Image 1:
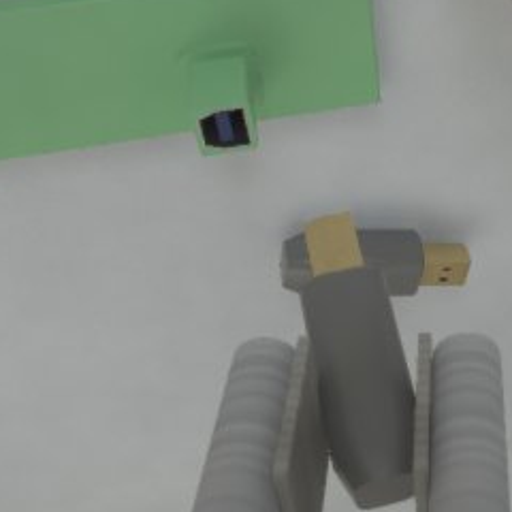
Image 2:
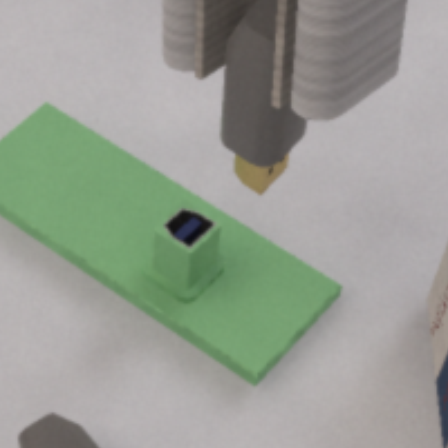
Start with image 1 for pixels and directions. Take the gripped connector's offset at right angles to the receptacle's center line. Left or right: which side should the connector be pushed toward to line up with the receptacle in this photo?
left
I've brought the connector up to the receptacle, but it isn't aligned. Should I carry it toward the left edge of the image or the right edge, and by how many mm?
The left edge, 14.5 mm
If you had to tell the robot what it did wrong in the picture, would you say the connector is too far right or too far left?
I'd say it's too far right.
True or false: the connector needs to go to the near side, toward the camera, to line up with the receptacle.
False
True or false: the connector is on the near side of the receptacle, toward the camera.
True
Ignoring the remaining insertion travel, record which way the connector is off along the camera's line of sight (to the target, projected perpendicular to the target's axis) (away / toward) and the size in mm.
Toward, 0.9 mm
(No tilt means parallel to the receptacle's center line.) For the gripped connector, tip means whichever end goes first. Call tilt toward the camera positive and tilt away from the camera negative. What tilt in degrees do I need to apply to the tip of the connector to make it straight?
-7°
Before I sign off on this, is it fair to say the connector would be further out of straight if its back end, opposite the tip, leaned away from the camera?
Yes
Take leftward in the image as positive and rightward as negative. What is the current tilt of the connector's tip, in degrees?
3°
